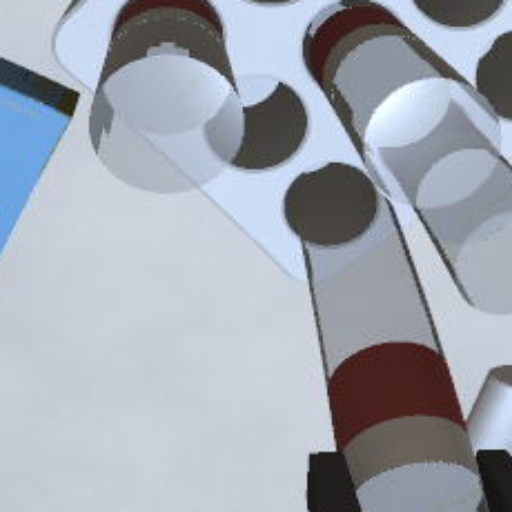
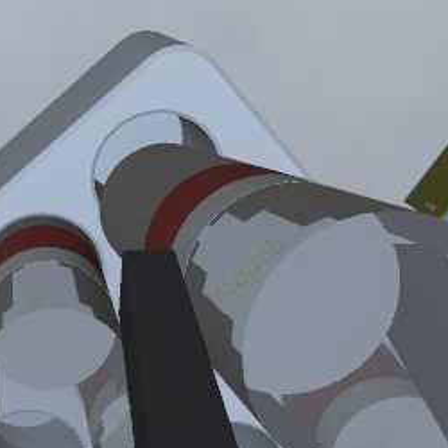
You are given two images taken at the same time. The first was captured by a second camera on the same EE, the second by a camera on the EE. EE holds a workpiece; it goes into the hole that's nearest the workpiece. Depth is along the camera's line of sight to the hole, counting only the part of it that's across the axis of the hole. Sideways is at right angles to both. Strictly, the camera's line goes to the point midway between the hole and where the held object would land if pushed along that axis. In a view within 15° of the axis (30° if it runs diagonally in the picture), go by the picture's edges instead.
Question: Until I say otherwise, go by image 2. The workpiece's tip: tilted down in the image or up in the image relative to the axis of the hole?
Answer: Down

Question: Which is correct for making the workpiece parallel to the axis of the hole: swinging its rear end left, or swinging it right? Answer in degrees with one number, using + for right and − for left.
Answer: -2

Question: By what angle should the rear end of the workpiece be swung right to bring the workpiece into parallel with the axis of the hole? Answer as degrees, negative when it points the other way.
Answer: -2

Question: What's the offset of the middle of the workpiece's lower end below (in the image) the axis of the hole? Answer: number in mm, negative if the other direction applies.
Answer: 3.2

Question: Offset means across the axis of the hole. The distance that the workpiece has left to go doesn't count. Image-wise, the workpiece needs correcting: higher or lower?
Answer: Higher

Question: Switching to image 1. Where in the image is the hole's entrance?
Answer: (331, 206)

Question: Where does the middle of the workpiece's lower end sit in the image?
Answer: (347, 224)

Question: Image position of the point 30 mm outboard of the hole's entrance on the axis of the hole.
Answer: (353, 262)

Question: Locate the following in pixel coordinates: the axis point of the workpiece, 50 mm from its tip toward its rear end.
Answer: (382, 358)

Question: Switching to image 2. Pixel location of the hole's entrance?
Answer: (158, 177)

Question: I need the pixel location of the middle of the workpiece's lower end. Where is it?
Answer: (163, 207)

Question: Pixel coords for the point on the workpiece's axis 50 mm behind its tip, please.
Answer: (219, 244)

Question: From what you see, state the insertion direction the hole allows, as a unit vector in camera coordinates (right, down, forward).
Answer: [0.04, -0.31, 0.95]

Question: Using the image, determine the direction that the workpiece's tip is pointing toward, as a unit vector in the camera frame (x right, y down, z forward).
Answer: [0.01, -0.21, 0.98]

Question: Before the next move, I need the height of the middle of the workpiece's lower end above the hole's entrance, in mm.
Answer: 15.9 mm

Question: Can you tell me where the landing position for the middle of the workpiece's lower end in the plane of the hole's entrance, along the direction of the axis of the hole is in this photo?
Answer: (152, 191)

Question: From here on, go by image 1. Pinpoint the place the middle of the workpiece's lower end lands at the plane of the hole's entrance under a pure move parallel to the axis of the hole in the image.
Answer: (336, 196)

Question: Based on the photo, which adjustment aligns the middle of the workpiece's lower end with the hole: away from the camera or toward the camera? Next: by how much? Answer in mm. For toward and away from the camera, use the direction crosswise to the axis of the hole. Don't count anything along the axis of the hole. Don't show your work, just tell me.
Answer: Away, 2.5 mm

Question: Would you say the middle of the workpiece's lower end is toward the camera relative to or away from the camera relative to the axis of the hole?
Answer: Toward
